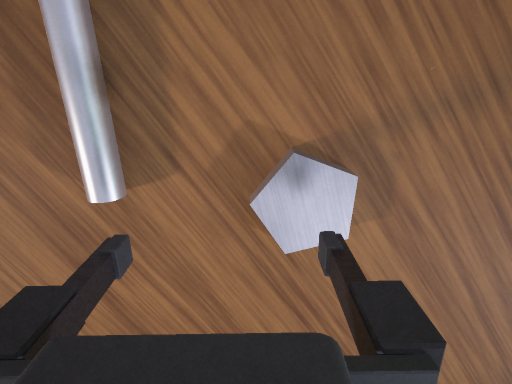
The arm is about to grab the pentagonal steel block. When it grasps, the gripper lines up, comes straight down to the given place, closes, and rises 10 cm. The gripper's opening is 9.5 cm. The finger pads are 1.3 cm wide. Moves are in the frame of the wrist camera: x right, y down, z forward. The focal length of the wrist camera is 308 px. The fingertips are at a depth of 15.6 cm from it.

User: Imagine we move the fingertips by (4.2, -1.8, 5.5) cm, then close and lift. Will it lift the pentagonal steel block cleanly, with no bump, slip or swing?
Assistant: Yes

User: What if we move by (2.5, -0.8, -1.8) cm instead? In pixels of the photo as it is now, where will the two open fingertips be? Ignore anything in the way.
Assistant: (171, 238) and (382, 234)

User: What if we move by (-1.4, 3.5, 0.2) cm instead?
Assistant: (106, 316) and (291, 313)

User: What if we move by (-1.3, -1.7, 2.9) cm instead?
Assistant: (129, 211) and (286, 209)

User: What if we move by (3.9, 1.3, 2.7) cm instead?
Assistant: (214, 262) and (374, 259)

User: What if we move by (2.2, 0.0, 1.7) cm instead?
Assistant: (183, 242) and (352, 239)

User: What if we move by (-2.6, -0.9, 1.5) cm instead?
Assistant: (96, 227) and (266, 224)
